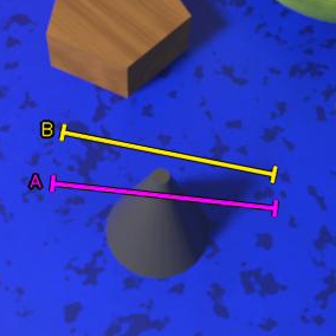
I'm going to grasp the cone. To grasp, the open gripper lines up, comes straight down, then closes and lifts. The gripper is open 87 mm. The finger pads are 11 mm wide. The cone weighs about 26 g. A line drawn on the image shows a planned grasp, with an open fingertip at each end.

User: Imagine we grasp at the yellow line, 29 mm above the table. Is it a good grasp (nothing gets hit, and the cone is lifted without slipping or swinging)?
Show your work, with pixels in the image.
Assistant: Open fingertips: (63, 132) and (273, 174)
Way in: clear.
Between the pads: nothing. They close 5 mm to the side of it.
Answer: No.
